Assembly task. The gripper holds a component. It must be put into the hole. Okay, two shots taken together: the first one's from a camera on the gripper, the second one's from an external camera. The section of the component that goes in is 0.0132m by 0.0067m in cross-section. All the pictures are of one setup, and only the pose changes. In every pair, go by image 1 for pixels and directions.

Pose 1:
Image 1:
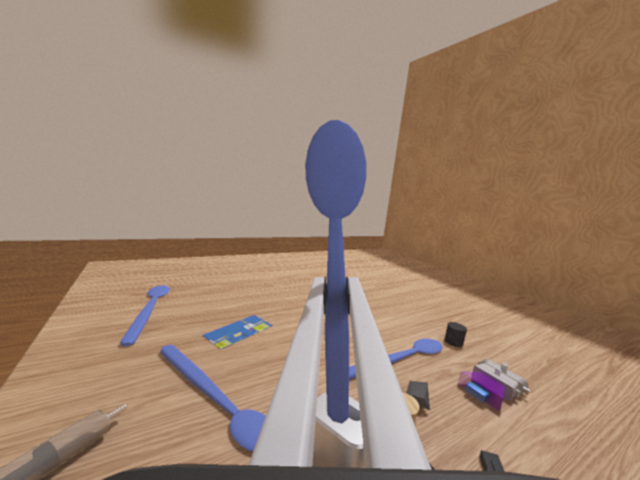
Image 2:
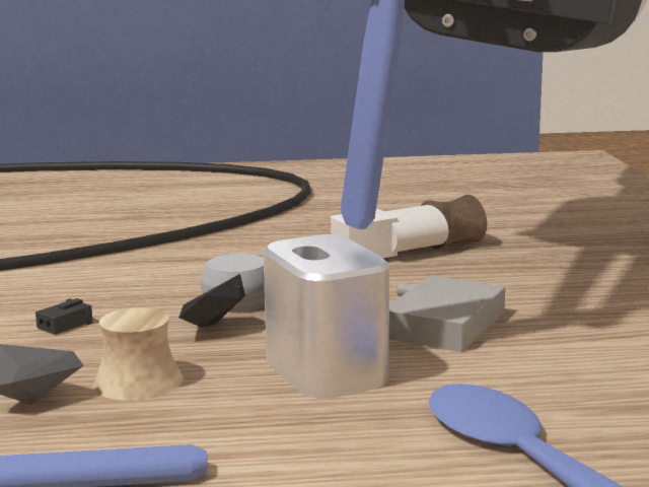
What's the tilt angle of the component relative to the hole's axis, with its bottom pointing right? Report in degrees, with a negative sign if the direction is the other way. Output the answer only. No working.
+6

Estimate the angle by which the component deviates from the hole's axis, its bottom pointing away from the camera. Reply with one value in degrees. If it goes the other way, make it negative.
+6

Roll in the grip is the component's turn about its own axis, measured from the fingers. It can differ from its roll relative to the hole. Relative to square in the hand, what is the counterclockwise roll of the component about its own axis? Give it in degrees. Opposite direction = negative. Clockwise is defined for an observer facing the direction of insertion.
-17

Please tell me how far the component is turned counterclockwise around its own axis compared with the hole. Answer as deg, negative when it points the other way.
+20

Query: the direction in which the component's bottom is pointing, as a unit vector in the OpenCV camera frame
[0.03, 0.96, 0.29]

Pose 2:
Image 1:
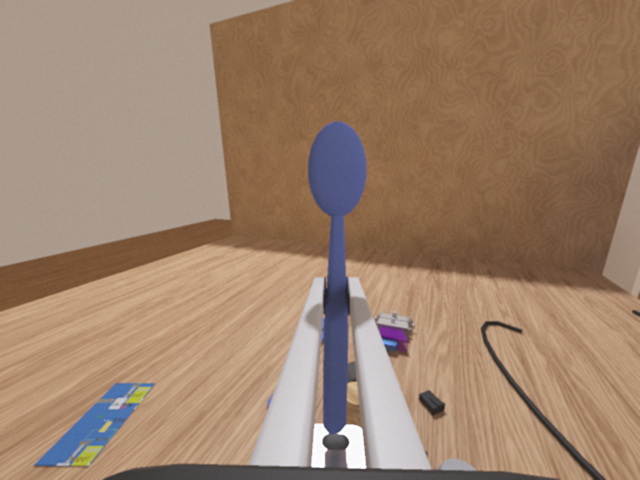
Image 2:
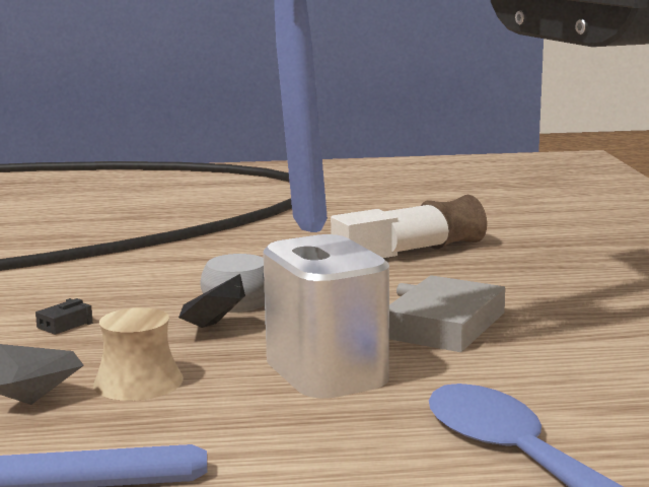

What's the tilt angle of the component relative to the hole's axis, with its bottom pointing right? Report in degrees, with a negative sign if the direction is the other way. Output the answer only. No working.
-1

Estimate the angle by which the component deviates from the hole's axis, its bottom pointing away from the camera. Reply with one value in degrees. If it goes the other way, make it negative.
-4

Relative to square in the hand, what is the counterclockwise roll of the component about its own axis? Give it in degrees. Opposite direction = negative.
+17

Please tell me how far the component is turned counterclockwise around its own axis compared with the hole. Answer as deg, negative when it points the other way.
+17

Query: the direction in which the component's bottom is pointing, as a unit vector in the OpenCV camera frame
[0.00, 0.98, 0.21]

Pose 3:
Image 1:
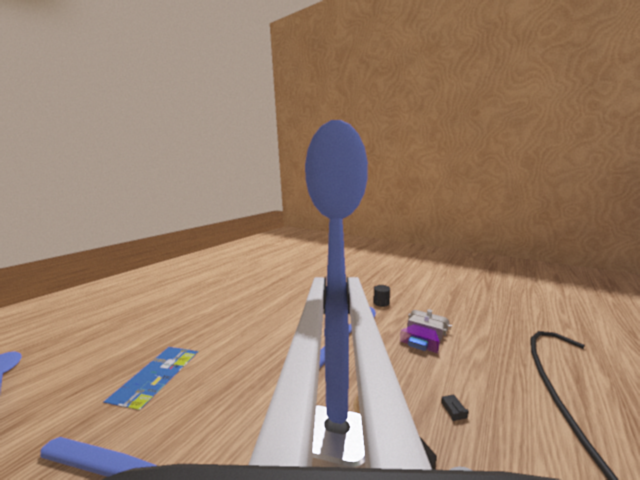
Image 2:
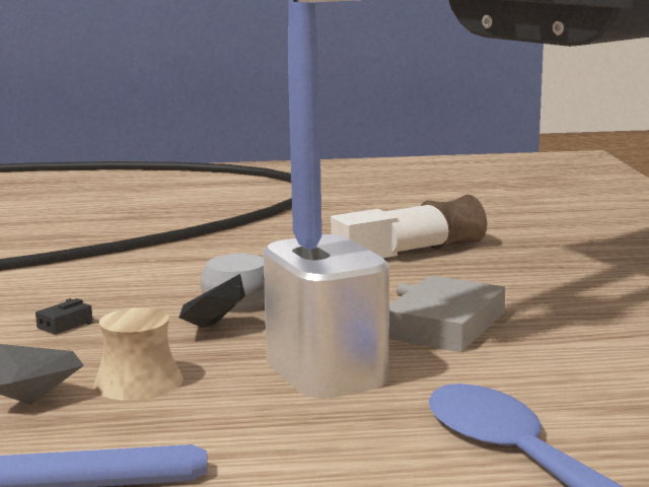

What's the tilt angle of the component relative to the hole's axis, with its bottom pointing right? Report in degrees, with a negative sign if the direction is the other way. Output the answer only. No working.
0

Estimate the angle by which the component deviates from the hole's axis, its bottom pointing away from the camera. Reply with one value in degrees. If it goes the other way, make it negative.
0

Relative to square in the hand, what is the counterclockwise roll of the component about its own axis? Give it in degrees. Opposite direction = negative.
-12

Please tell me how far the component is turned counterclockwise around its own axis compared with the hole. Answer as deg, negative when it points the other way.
0

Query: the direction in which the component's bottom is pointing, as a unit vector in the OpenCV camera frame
[0.02, 0.96, 0.29]

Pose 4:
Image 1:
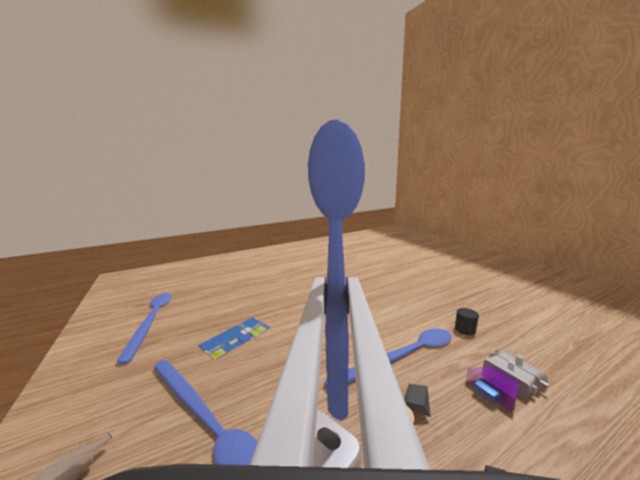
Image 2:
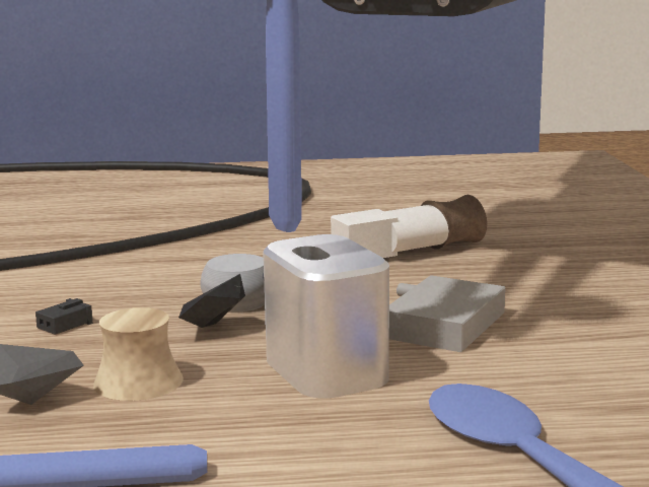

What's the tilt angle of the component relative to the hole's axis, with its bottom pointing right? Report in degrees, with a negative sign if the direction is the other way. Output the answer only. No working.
0

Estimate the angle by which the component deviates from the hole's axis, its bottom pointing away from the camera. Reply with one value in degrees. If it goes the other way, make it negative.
+1

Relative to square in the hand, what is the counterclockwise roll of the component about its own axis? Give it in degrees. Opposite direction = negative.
-29

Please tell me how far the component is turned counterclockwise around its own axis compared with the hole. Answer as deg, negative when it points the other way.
+11

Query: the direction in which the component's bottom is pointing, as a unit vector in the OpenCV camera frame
[0.03, 0.95, 0.32]
